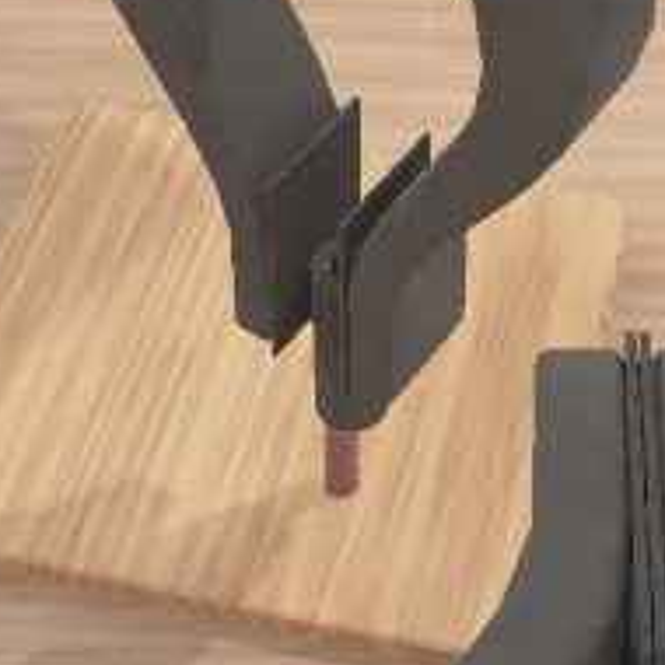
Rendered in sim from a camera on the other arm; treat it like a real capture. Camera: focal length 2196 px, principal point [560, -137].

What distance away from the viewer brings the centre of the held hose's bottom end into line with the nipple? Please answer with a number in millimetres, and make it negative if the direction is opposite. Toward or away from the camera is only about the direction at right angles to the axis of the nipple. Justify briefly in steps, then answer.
Lower end at [352, 403], nipple at [341, 421]
Gap along the axis ≈ 6.5 mm
Pushed straight on, it lands at [352, 435]
Its miss has a component of 13.8 px toward the viewer
Scale that way ≈ 6.5 px/mm
Offset = 13.8 / 6.5 = 2.1 mm
Answer: 2.1

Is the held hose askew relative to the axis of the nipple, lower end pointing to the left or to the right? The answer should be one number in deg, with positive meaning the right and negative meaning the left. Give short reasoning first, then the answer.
Lower end at [352, 403]
10 mm back along its center line: [351, 352]
If it were straight, that would be at [352, 352]
The difference has a component of 0.8 px to the left
At about 8.19 px/mm, that's 0.8 / 8.19 = 0.1 mm
Its upper end leans asin(0.1 / 10) = 1° that way, so its lower end points to the right
Answer: 1

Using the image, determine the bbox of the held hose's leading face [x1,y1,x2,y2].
[315, 373, 389, 433]

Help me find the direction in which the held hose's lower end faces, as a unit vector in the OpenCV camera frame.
[-0.05, 0.78, 0.63]

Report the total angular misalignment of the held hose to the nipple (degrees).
1°
